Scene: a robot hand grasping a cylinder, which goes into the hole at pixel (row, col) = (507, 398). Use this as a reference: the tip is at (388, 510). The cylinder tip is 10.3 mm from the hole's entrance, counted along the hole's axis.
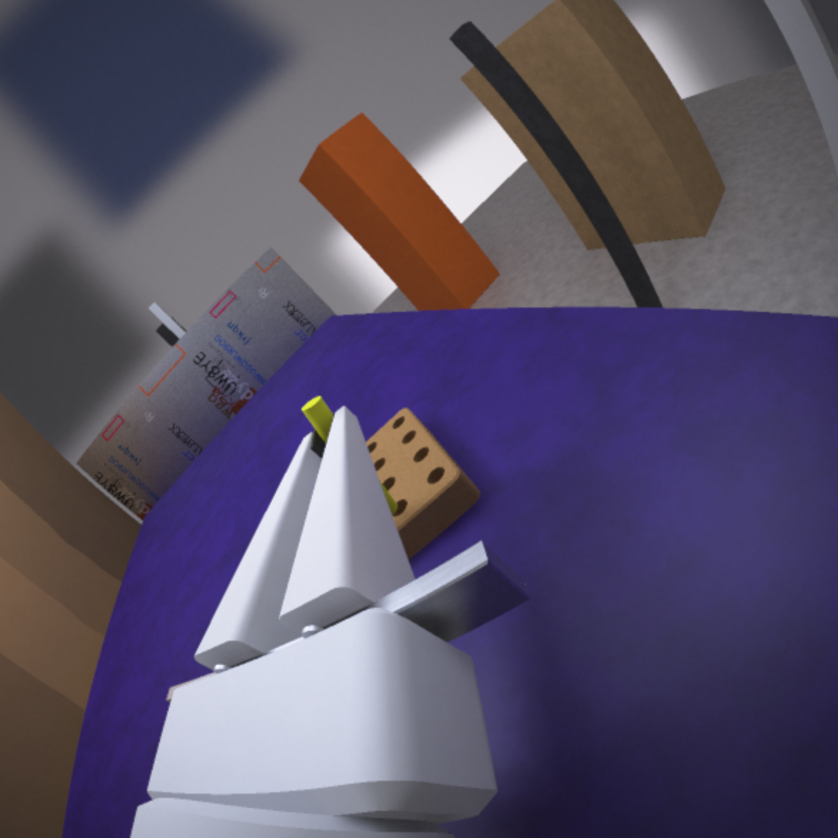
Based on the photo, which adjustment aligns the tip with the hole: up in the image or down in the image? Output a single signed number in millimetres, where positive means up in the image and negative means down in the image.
5
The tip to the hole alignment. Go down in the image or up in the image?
up
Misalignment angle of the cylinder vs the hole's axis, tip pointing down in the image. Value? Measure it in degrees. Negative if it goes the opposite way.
11
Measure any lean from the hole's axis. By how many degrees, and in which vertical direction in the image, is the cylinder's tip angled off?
11° down
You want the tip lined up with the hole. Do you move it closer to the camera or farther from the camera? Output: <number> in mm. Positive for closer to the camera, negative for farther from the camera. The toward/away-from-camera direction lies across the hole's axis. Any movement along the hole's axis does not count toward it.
-10
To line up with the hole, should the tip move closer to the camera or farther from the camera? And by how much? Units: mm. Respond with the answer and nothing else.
10 mm farther
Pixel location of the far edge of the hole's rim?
(394, 504)
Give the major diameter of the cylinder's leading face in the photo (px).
21
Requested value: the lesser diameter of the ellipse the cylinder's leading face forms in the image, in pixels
10
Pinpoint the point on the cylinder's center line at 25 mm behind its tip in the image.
(363, 475)
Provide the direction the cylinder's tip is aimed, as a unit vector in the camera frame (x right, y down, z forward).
[0.54, 0.81, 0.25]
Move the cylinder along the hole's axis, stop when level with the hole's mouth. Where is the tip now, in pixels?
(400, 520)
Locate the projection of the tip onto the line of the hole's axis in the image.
(387, 497)
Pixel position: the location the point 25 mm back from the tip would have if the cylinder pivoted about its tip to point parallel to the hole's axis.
(356, 482)
